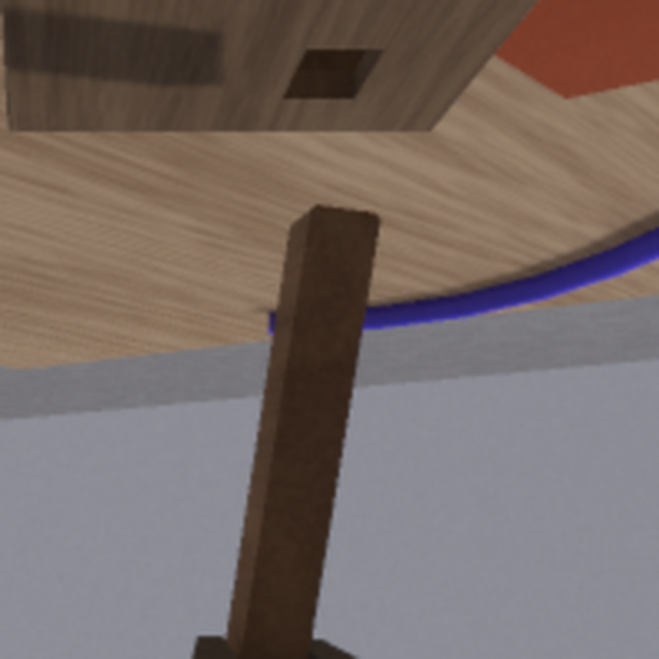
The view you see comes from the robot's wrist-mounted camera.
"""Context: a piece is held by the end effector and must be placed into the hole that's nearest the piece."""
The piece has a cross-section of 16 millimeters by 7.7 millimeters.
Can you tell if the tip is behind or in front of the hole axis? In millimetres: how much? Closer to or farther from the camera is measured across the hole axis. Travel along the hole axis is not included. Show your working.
Tip at (334, 216), hole at (331, 74)
Gap along the axis ≈ 14.9 mm
Pushed straight in, it lands at (336, 84)
Its miss has a component of 9.7 px away from the viewer
Scale that way ≈ 2.87 px/mm
Offset = 9.7 / 2.87 = 3.4 mm
So: 3.4 mm behind
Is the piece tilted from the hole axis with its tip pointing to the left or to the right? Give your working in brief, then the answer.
Tip at (334, 216)
30 mm back along its center line: (292, 479)
If it were straight, that would be at (331, 481)
The difference has a component of 39.1 px to the left
At about 8.77 px/mm, that's 39.1 / 8.77 = 4.5 mm
Its tail end leans asin(4.5 / 30) = 9° that way, so its tip points to the right
So: right
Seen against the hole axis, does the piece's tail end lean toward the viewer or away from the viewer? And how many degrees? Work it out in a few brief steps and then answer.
If it were straight, the piece would be seen about 77° from end-on
It's seen about 82° from end-on
Its tail end leans 82 - 77 = 5° away from the viewer, so its tip points toward the viewer
So: 5° away
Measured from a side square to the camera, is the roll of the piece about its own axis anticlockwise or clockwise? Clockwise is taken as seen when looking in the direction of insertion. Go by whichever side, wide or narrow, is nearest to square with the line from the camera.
clockwise
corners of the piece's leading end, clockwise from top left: (296, 220), (316, 204), (375, 212), (350, 228)
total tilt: 10°
